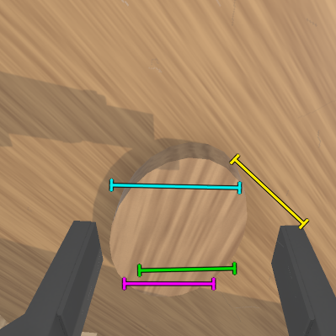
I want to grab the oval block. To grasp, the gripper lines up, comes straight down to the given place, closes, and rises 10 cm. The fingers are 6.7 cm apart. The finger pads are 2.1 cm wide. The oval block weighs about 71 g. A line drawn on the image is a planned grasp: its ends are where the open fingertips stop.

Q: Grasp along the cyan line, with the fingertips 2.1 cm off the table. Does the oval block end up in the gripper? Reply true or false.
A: false
